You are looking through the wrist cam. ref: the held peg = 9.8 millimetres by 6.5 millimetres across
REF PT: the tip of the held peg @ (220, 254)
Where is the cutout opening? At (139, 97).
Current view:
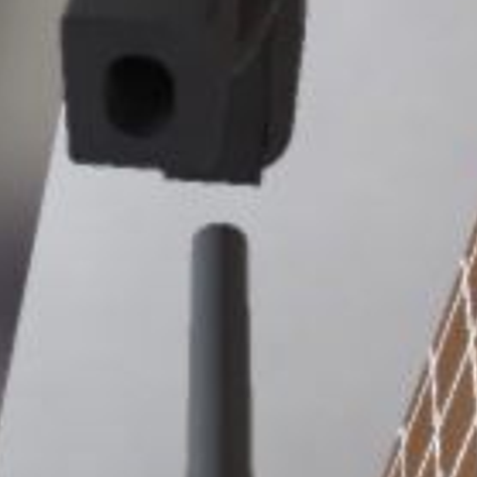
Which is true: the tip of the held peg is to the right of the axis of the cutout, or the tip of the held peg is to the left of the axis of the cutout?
right

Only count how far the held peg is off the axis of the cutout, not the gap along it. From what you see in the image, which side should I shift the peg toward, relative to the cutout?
The left

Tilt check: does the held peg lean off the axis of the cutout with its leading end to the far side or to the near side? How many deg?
1 degree to the far side

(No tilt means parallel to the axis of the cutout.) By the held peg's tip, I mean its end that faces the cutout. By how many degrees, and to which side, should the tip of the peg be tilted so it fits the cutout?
6° to the right

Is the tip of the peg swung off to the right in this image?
No.

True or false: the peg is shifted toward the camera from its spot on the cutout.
False

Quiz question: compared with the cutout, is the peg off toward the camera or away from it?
Away from it
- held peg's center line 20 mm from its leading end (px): (220, 381)
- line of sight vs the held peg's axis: 42 degrees
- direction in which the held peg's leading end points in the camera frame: [0.02, -0.50, 0.86]
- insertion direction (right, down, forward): [0.13, -0.51, 0.85]
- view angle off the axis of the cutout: 37 degrees

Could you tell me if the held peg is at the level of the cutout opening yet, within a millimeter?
yes
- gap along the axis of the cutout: 0 mm
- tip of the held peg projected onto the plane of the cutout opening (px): (220, 251)
